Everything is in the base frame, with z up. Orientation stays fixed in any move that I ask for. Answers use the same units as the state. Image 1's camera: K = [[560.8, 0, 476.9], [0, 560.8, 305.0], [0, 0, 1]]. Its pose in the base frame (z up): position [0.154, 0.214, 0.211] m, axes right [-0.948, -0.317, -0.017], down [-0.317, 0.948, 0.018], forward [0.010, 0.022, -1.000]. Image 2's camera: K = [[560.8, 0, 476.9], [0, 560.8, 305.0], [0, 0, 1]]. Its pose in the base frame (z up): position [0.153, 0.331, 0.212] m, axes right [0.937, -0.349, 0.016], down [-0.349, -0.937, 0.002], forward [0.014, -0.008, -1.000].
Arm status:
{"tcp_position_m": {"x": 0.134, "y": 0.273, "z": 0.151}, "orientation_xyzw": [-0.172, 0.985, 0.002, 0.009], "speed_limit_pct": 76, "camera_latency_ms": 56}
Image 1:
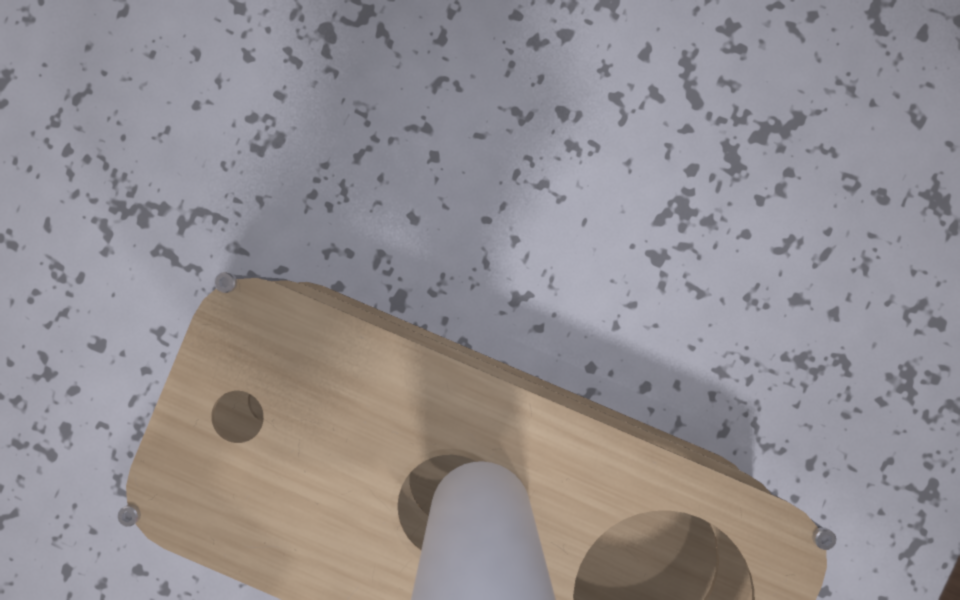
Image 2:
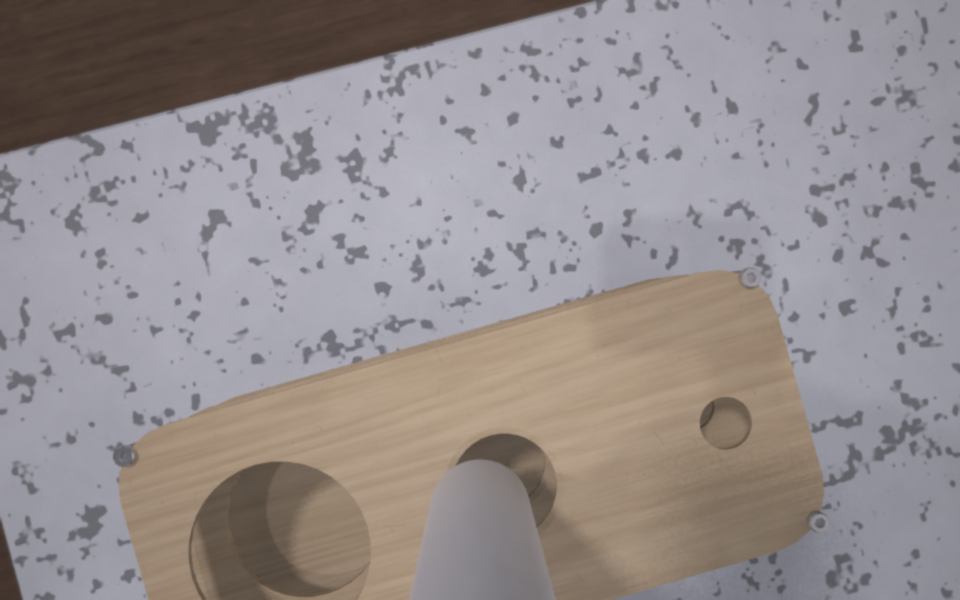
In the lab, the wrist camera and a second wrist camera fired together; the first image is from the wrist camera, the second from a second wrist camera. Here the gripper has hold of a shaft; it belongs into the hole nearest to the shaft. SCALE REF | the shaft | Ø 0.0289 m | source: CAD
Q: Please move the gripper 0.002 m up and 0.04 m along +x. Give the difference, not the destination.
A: {"x": 0.040, "y": 0.000, "z": 0.002}
